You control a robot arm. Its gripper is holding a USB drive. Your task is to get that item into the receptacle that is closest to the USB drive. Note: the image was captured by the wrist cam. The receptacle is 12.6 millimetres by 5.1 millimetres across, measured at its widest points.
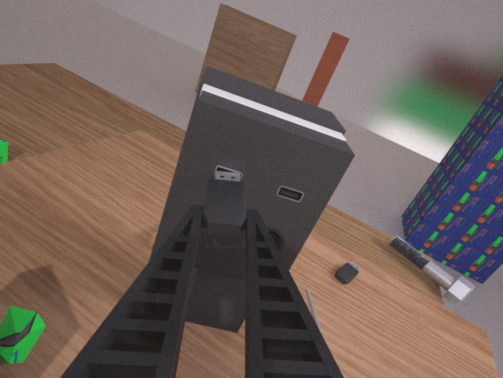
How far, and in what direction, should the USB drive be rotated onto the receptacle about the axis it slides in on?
14 degrees clockwise
